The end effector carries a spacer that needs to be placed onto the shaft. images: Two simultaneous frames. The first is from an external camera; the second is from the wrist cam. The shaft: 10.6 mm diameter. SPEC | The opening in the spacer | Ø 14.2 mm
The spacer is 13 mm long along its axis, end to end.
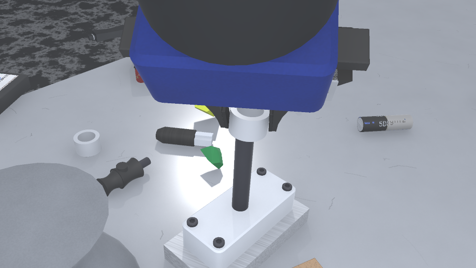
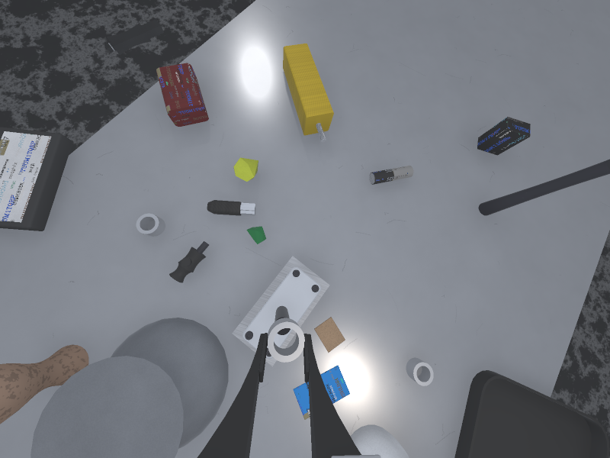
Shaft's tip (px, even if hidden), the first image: (245, 126)
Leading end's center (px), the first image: (247, 130)
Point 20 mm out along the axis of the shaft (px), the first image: (247, 94)
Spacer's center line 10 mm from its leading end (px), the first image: (249, 115)
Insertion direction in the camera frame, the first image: [-0.05, 0.81, 0.58]
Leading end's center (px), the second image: (284, 335)
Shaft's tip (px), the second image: (282, 326)
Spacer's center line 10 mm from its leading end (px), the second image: (285, 340)
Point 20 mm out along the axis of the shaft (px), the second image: (283, 333)
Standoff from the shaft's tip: 1 mm
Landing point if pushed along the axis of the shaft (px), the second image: (284, 335)
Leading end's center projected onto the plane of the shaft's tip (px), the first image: (247, 132)

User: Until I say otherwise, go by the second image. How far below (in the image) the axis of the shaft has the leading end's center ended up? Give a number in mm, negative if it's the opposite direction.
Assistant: 5

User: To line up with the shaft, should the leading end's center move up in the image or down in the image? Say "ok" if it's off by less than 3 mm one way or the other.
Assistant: Up

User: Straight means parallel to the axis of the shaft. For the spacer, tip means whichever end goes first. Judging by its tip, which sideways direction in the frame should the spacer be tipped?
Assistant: Right

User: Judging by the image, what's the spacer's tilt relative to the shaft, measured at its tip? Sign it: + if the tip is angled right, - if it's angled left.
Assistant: -3°

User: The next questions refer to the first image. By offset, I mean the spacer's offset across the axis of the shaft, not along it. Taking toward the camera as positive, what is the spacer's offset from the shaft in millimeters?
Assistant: 6 mm
